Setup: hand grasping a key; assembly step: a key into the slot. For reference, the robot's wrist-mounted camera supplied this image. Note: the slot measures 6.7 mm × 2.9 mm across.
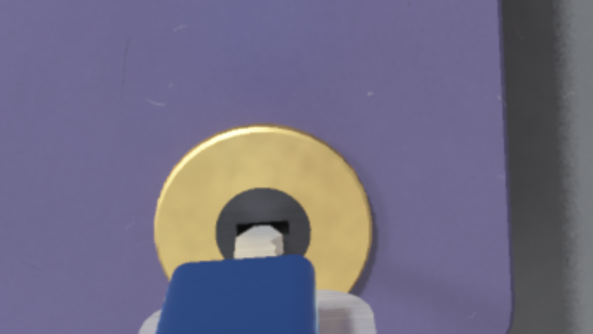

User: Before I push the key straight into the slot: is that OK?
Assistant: Yes. It's lined up and straight, so guide it straight in.
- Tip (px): [262, 235]
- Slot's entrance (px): [263, 232]
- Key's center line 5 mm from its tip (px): [261, 252]
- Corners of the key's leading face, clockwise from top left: [254, 226], [269, 225], [270, 243], [255, 244]
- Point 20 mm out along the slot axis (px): [259, 309]
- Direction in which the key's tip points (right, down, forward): [0.00, -0.18, 0.98]
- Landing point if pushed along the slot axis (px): [262, 231]
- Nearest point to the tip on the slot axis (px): [263, 236]
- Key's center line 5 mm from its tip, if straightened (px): [261, 252]
